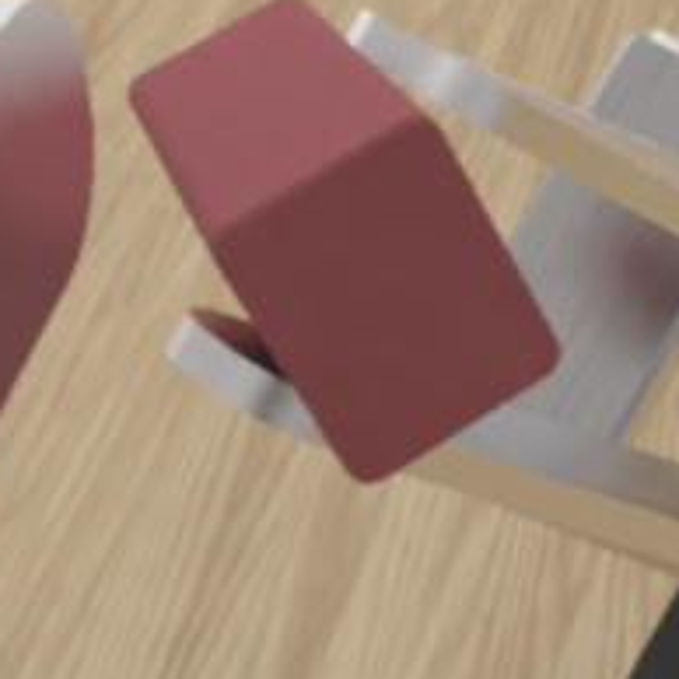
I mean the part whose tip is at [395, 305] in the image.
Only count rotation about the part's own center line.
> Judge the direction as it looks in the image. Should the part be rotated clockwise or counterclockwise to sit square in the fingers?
counterclockwise
